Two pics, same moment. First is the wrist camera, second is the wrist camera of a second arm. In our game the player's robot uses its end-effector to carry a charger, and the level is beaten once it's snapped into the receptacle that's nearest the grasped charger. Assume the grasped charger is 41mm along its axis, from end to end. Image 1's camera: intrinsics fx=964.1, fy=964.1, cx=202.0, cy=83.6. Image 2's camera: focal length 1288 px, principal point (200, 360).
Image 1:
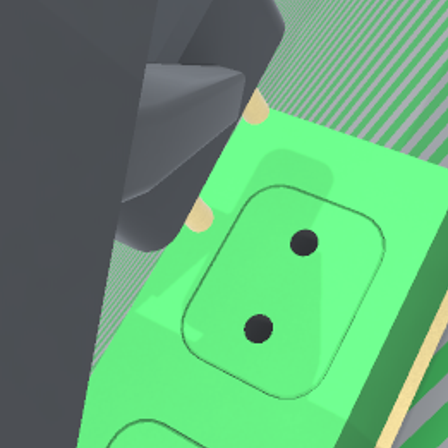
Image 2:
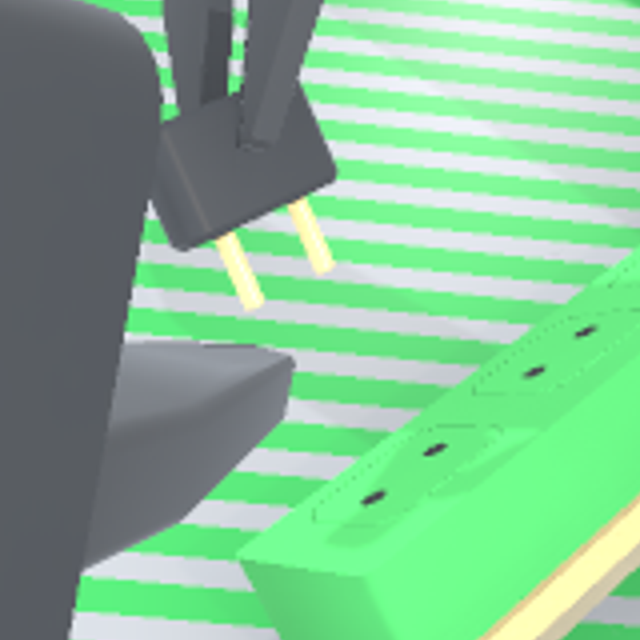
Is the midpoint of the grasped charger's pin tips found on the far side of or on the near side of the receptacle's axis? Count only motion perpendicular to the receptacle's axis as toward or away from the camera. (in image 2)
far side
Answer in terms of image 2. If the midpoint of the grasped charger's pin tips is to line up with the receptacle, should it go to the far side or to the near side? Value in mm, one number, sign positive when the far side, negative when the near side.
-0.7
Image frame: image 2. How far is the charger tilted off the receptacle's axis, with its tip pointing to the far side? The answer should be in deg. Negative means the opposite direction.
-5
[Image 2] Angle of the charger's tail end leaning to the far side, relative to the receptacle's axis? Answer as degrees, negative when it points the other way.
5
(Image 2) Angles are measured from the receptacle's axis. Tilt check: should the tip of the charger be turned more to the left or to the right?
right
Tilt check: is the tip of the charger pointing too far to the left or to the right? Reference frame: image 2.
left
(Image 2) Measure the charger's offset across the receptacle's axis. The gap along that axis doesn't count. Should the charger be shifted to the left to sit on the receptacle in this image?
No
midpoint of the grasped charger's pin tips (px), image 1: (229, 165)
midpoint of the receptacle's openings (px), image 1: (281, 284)
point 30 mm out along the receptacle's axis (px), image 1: (236, 218)
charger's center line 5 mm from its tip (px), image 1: (219, 152)
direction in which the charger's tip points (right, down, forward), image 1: [0.32, 0.45, 0.83]
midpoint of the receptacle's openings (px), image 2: (404, 473)
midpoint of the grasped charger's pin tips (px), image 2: (291, 288)
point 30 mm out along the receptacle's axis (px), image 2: (342, 349)
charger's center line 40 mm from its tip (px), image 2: (211, 106)
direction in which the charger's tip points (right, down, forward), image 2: [0.41, 0.91, 0.11]
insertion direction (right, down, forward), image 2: [0.46, 0.87, 0.19]
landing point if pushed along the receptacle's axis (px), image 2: (387, 480)
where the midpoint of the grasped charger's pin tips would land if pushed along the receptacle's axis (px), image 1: (300, 277)
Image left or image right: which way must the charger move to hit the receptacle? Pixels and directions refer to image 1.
Image left
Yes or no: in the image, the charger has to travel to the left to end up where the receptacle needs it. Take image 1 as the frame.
Yes
